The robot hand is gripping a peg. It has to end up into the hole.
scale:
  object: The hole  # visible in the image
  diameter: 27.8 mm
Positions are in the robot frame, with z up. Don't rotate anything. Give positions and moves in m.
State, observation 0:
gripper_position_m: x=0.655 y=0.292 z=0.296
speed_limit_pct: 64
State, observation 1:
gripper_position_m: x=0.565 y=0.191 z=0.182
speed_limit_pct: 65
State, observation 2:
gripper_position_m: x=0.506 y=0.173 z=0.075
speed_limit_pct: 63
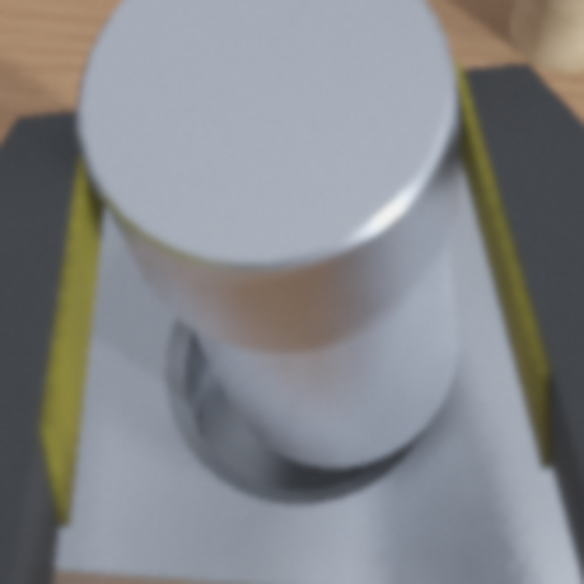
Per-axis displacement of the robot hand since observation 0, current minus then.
x=-0.149 y=-0.119 z=-0.221

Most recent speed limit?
63%

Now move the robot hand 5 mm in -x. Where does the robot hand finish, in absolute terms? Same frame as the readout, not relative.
x=0.501 y=0.173 z=0.075
